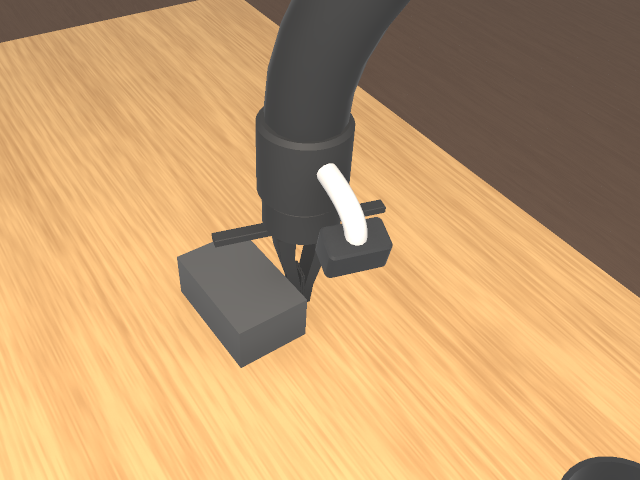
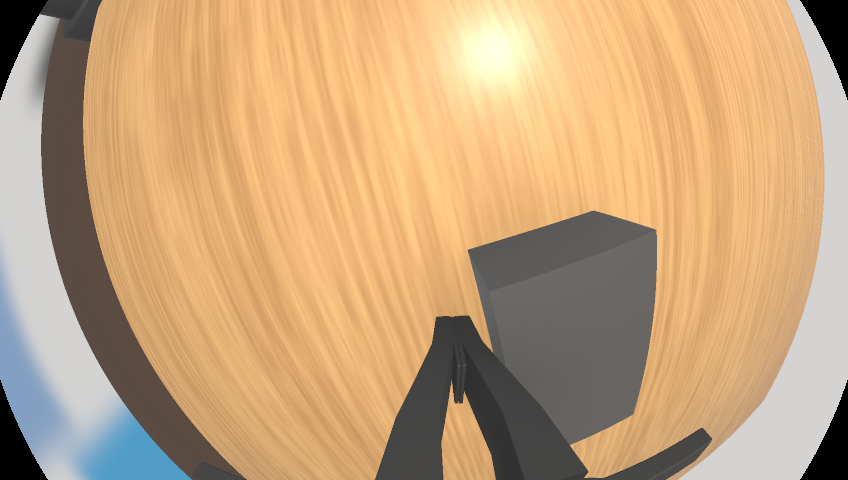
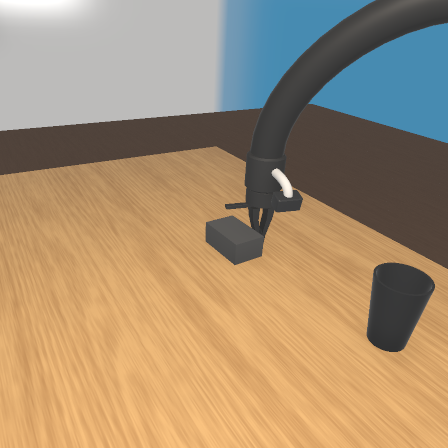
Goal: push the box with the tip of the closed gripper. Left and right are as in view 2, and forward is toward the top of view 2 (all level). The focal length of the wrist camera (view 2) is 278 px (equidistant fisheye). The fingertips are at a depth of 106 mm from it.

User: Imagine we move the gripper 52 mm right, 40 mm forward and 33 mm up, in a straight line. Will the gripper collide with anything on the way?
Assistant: Yes.
